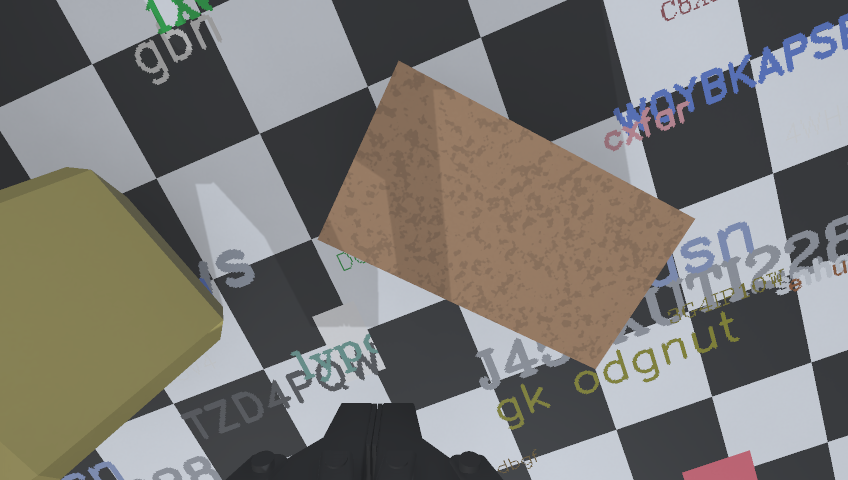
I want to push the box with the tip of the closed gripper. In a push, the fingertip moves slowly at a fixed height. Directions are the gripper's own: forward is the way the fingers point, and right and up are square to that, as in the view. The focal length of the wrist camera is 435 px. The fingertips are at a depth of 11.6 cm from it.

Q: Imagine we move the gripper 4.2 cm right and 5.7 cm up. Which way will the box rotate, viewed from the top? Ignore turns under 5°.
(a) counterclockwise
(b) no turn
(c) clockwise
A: a

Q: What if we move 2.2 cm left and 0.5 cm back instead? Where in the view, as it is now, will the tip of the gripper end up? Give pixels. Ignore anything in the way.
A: (291, 443)

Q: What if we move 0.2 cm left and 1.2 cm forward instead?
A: (374, 404)

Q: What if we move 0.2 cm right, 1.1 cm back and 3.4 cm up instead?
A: (379, 335)
